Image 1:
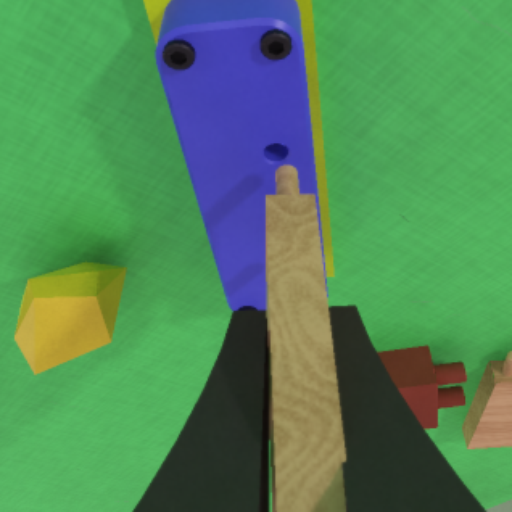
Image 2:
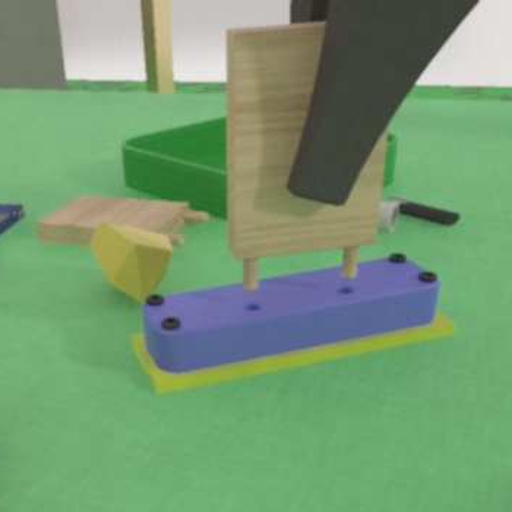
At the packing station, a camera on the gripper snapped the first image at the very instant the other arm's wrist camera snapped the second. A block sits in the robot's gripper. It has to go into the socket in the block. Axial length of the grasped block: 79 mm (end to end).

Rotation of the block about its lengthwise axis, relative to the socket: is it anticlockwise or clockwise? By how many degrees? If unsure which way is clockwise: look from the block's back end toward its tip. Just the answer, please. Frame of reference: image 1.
7° clockwise
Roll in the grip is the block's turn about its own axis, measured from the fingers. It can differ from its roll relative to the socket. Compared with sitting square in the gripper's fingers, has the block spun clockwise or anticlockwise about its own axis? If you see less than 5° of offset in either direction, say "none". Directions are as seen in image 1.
none
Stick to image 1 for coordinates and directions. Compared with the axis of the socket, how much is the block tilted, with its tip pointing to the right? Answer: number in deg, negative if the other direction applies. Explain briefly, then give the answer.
Tip at x=285, y=221
50 mm back along its center line: x=298, y=428
If it were straight, that would be at x=295, y=428
The difference has a component of 3.4 px to the right
At about 5.39 px/mm, that's 3.4 / 5.39 = 0.6 mm
Its back end leans asin(0.6 / 50) = 1° that way, so its tip points to the left
Answer: -1
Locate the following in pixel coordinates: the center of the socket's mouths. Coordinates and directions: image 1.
x=283, y=203
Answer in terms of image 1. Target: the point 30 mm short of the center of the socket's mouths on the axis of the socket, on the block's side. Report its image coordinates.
x=288, y=306
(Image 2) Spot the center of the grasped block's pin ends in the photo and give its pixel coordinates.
x=299, y=282
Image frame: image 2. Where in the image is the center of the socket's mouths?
x=299, y=298
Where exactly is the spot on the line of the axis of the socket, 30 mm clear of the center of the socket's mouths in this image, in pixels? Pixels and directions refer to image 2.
x=302, y=213
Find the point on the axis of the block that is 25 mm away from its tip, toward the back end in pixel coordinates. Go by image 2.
x=303, y=211
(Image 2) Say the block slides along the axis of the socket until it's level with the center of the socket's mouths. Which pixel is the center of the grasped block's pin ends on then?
x=299, y=298
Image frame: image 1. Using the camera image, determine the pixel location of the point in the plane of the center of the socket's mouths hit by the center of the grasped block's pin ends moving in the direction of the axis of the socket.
x=284, y=203
